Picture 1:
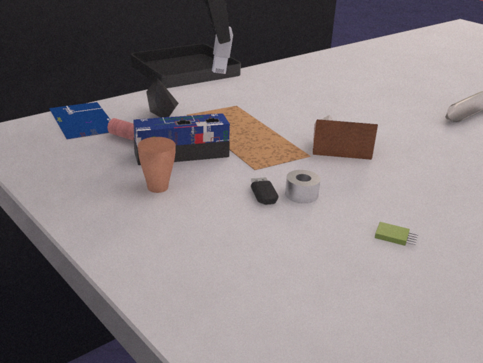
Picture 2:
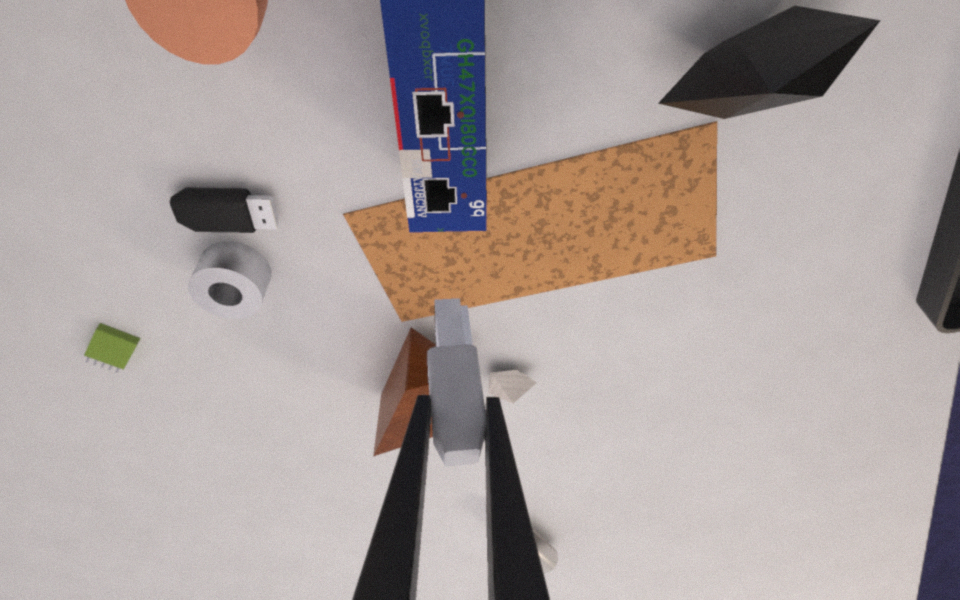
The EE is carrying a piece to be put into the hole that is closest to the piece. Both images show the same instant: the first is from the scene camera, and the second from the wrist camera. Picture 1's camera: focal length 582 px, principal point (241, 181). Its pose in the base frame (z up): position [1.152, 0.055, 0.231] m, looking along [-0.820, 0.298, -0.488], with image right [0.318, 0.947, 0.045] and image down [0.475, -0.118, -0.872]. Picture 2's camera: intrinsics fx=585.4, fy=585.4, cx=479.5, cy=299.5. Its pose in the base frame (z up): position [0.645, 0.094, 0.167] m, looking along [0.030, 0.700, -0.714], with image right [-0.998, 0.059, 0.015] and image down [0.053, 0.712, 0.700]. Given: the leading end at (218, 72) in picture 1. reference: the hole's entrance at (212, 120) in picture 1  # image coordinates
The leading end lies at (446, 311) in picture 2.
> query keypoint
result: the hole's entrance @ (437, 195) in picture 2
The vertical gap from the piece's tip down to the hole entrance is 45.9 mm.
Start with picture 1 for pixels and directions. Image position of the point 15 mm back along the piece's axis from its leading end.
(221, 56)
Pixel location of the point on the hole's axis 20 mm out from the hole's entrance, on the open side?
(212, 100)
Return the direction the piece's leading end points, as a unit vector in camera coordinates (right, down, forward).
[-0.16, 0.92, 0.36]
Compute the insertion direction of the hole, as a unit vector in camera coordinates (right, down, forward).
[-0.04, 0.87, 0.49]
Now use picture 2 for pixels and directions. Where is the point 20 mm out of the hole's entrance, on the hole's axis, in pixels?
(434, 234)
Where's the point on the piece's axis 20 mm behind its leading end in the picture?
(453, 375)
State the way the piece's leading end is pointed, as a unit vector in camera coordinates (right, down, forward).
[-0.12, -0.80, 0.59]
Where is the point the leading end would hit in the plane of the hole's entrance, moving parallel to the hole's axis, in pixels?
(450, 210)
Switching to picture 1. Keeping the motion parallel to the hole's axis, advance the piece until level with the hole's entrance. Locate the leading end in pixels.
(217, 118)
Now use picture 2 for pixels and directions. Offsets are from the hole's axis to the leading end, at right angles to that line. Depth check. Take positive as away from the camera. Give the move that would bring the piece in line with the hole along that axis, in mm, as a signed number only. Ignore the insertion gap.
-5.6
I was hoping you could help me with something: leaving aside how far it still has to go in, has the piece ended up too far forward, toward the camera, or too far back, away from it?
back
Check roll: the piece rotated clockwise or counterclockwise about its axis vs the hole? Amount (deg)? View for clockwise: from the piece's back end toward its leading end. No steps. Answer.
4° clockwise
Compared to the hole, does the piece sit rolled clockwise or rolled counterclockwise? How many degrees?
4° clockwise
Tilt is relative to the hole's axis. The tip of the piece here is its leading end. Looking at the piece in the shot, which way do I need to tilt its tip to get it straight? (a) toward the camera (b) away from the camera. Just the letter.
b
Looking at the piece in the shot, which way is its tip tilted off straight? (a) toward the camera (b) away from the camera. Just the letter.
a
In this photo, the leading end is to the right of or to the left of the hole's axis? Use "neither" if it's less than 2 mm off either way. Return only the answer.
right
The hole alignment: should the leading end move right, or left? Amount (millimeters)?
4.5 mm left
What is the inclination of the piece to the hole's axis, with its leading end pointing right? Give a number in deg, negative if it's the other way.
-7
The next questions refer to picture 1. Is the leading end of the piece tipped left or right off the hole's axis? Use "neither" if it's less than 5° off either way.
left
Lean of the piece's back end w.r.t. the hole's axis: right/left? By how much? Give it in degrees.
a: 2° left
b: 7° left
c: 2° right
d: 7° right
d
